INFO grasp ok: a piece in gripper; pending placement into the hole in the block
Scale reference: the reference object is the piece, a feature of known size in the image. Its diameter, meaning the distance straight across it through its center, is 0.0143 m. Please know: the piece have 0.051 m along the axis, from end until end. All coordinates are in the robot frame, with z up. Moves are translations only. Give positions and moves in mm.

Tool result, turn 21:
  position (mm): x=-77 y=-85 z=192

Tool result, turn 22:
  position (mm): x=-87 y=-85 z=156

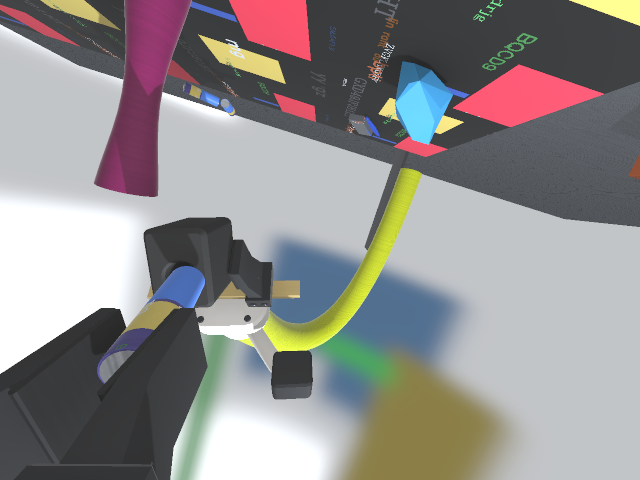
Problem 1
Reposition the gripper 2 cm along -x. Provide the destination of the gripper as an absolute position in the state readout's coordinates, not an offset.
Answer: x=-107 y=-85 z=156
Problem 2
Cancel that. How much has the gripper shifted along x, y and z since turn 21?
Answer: x=-10 y=0 z=-36
